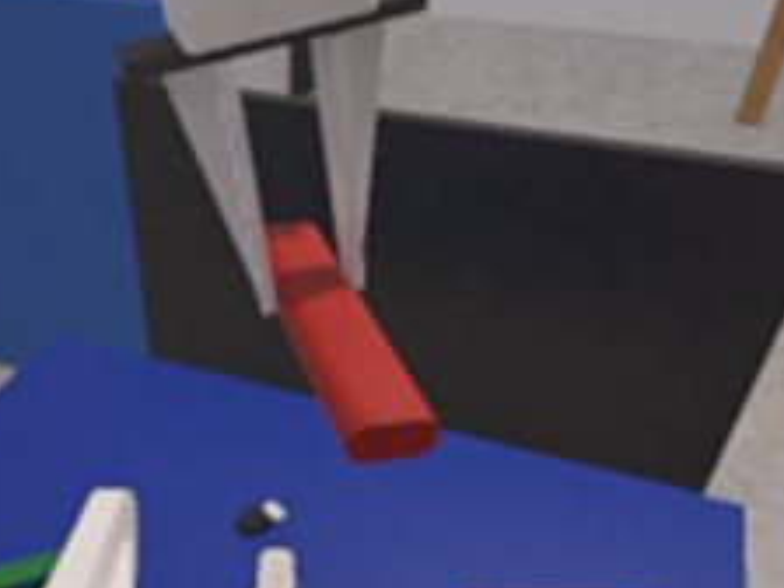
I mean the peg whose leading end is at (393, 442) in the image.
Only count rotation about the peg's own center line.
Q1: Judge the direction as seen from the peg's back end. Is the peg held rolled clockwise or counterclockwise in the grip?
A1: Counterclockwise
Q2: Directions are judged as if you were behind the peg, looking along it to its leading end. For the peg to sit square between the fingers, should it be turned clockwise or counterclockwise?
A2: Clockwise
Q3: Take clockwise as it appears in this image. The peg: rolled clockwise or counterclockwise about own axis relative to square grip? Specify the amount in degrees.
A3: Clockwise, 13 deg
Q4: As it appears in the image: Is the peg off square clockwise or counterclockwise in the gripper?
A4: Clockwise
